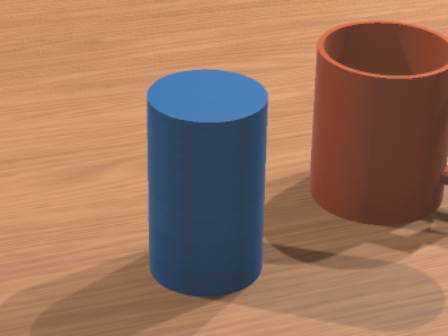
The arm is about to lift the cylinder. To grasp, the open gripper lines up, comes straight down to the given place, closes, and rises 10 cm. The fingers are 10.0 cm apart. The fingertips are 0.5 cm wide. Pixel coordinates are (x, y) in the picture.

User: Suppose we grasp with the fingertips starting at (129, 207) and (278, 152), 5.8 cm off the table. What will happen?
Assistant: It's held firmly, and lifts cleanly.
